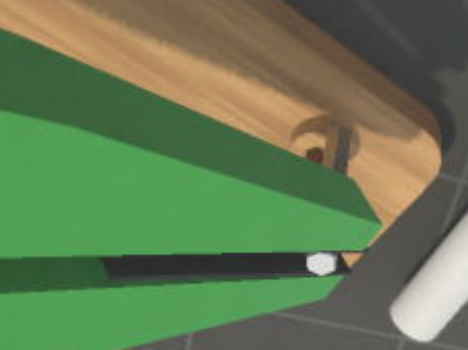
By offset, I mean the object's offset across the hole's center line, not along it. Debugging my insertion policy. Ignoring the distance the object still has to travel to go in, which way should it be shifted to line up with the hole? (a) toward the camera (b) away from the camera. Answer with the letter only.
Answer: b
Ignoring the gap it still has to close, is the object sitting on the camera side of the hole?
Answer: Yes
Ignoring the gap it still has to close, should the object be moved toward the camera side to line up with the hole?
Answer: No
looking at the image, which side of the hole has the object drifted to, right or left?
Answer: right
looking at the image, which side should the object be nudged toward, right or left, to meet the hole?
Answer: left
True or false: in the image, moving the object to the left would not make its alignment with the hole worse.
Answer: True
